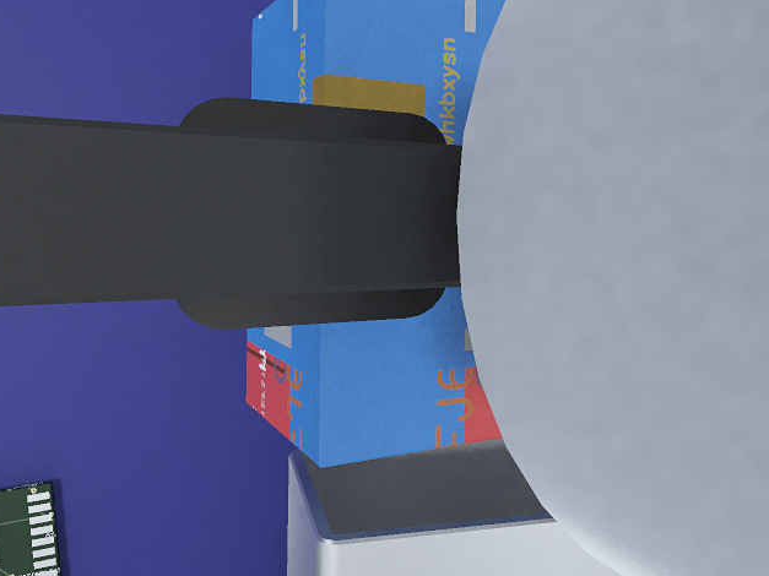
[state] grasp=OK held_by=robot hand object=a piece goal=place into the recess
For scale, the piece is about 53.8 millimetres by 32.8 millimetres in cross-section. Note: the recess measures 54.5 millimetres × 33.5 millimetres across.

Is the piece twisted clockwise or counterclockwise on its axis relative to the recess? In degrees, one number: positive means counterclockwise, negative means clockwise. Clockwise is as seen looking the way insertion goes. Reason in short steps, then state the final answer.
Across its leading end, its midline runs from (280, 432) to (562, 393)
Matched to the recess, that would run from (272, 420) to (582, 402)
So it's rolled about 13° counterclockwise
=> 13
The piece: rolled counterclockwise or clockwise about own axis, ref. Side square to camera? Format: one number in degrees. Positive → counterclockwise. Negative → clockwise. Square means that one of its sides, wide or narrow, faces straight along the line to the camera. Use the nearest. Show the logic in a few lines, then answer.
Across its leading end, its midline runs from (280, 432) to (562, 393)
Square to the camera, that would run from (276, 405) to (602, 416)
So it's rolled about 31° counterclockwise
=> 31
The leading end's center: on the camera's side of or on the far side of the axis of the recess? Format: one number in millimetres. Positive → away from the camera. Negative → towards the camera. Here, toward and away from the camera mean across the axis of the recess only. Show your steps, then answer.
Leading end at (436, 410), recess at (478, 472)
Gap along the axis ≈ 10.7 mm
Pushed straight in, it lands at (435, 476)
Its miss has a component of 6.1 px towards the camera
Scale that way ≈ 2.25 px/mm
Offset = 6.1 / 2.25 = 2.7 mm
=> -2.7
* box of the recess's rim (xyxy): [300, 431, 687, 534]
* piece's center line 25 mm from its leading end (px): (437, 257)
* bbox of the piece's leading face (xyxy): [249, 375, 630, 467]
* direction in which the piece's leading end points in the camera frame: [-0.01, 1.00, -0.02]
